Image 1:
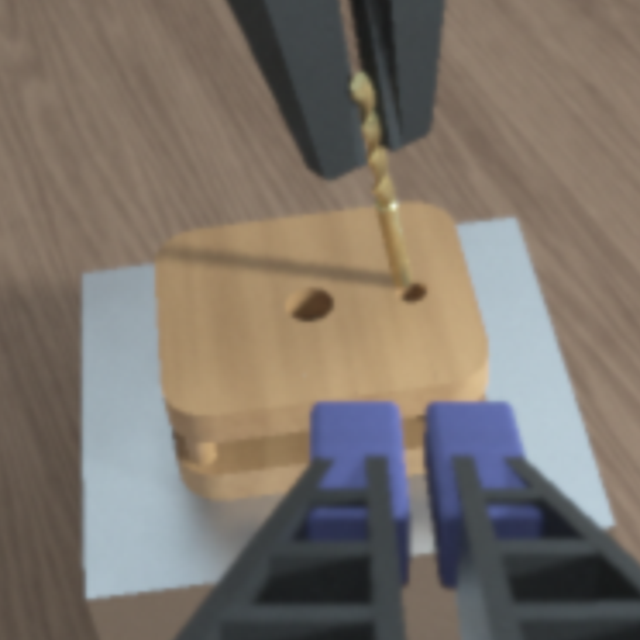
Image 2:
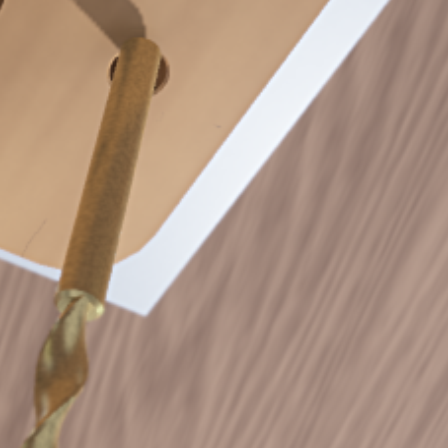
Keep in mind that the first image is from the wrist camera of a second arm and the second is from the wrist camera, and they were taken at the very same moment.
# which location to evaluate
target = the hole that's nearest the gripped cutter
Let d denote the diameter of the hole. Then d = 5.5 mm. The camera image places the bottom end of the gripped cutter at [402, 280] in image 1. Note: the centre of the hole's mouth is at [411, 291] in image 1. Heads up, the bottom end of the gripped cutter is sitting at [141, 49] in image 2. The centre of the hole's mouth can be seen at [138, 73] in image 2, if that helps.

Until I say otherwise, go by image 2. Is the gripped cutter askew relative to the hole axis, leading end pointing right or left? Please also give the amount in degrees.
Right, 18°

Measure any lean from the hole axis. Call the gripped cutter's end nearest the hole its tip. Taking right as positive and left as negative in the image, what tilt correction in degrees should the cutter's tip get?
-18°

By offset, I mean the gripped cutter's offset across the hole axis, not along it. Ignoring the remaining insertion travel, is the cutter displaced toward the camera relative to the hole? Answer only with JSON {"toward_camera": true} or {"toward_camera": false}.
{"toward_camera": true}

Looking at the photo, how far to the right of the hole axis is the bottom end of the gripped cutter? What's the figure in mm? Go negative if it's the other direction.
0.8

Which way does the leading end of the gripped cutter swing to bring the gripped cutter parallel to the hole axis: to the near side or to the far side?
Far side
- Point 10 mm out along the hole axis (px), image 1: [410, 251]
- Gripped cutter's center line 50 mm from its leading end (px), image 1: [370, 136]
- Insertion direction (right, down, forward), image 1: [0.05, 0.67, 0.74]
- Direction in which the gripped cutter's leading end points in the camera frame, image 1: [0.13, 0.37, 0.92]
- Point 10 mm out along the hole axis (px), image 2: [151, 132]
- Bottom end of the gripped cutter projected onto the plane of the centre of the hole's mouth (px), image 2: [140, 46]
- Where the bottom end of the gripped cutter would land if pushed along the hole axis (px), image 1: [402, 282]
